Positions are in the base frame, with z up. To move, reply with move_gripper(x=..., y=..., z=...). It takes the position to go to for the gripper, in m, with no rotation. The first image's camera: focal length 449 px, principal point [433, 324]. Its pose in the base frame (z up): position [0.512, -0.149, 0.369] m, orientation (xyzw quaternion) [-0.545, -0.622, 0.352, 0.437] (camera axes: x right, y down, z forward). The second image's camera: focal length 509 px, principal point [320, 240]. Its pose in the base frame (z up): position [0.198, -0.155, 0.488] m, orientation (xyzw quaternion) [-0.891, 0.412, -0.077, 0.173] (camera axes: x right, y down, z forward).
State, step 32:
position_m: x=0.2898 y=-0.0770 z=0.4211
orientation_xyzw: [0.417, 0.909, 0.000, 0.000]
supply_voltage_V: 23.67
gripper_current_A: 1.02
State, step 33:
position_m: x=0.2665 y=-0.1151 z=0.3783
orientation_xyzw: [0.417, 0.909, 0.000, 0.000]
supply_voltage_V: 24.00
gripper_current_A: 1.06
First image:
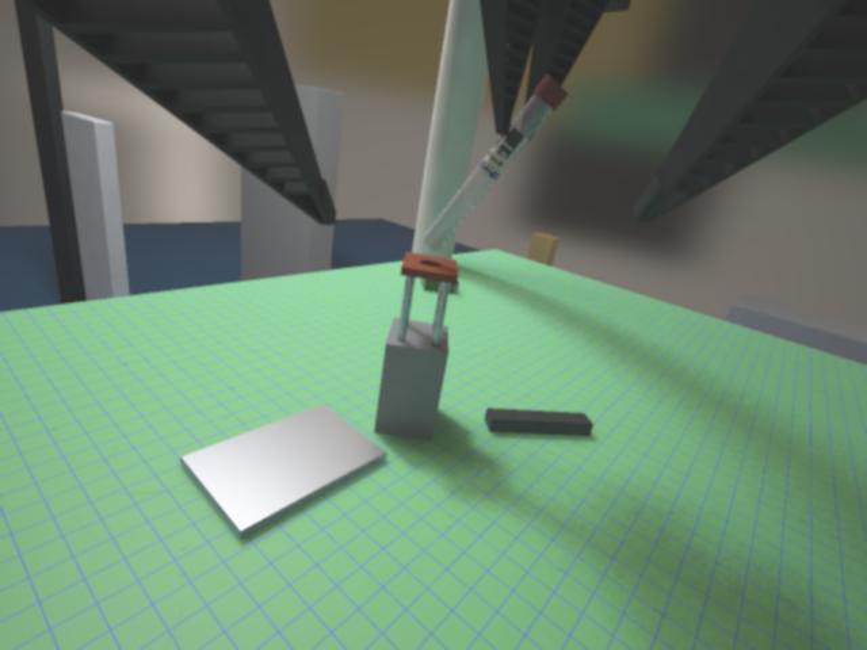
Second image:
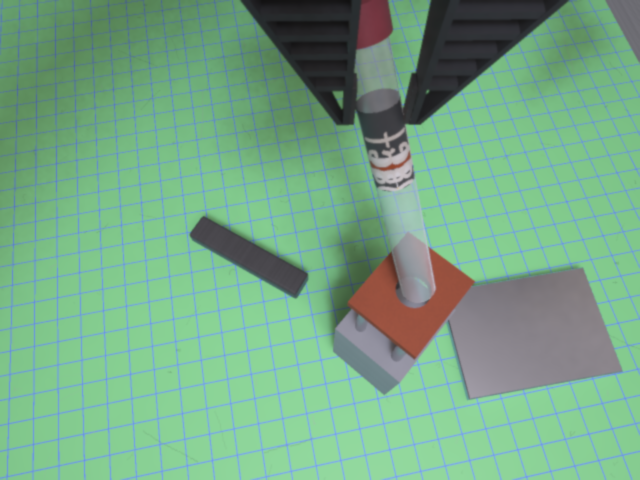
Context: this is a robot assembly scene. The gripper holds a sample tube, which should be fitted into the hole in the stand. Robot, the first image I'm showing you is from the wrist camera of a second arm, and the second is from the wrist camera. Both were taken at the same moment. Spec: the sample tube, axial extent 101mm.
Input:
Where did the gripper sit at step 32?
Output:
x=0.2898 y=-0.0770 z=0.4211
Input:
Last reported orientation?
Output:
[0.417, 0.909, 0.000, 0.000]
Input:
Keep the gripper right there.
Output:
move_gripper(x=0.2665, y=-0.1151, z=0.3783)
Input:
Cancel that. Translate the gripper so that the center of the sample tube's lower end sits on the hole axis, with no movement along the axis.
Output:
move_gripper(x=0.2690, y=-0.1131, z=0.3783)
